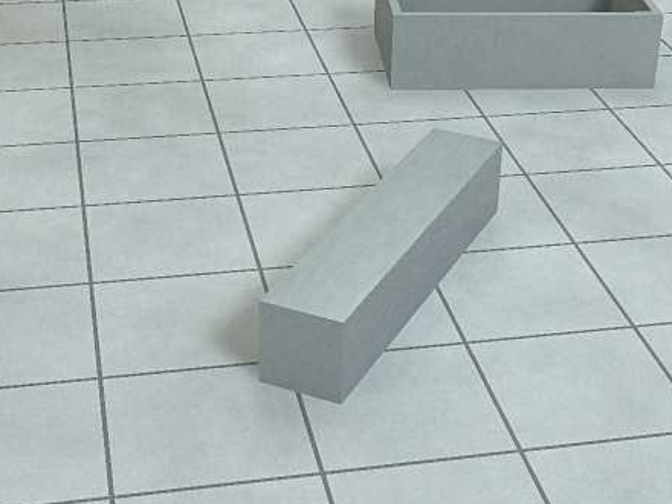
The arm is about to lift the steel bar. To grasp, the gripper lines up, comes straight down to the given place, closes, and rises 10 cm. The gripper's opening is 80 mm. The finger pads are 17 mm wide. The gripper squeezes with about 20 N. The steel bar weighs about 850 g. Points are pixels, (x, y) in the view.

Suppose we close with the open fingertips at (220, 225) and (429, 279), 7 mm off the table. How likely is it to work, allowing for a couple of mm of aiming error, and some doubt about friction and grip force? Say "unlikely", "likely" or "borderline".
borderline
